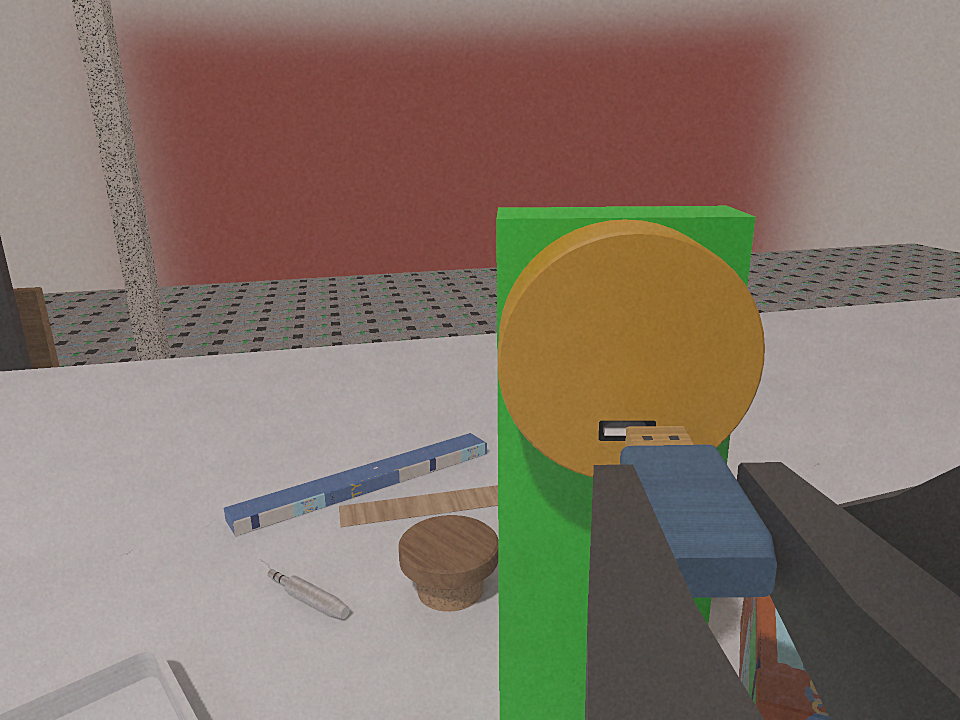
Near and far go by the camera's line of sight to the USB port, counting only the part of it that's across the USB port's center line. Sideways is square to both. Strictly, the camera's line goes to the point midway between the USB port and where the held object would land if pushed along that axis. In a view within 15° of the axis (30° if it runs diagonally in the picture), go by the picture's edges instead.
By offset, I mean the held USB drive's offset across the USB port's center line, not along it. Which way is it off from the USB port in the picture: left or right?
Right
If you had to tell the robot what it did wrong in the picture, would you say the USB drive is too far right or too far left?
I'd say it's too far right.
